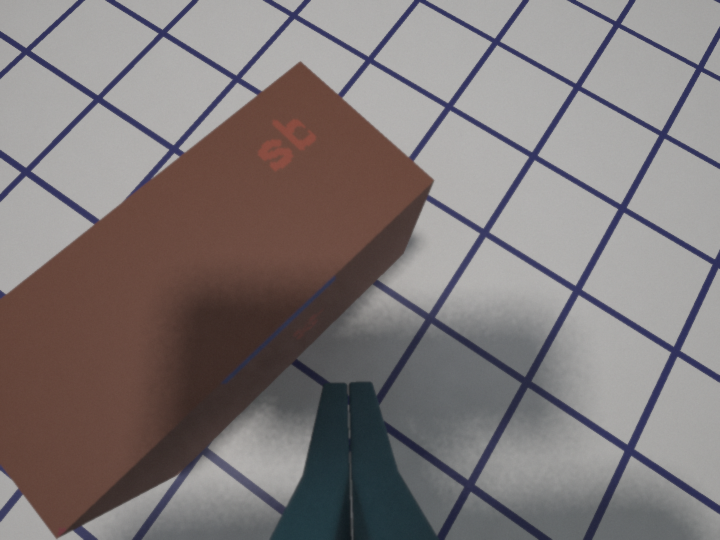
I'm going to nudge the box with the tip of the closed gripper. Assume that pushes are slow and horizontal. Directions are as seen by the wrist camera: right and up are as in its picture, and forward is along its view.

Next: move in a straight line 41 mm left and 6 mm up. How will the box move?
It slides, and turns clockwise by about 30° (seen from above).
